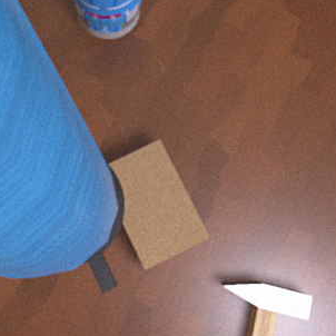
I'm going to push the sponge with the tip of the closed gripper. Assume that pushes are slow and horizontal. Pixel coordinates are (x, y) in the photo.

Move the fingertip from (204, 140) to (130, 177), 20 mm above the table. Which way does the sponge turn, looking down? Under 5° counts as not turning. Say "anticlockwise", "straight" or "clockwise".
anticlockwise
